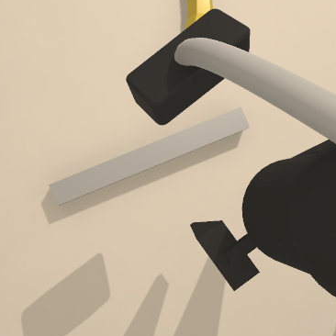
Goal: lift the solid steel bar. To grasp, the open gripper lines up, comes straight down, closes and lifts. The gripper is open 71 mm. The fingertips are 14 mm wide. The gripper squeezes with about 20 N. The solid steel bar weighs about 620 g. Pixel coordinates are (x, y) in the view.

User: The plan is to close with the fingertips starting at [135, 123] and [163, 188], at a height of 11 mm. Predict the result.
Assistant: It's held firmly, and lifts cleanly.
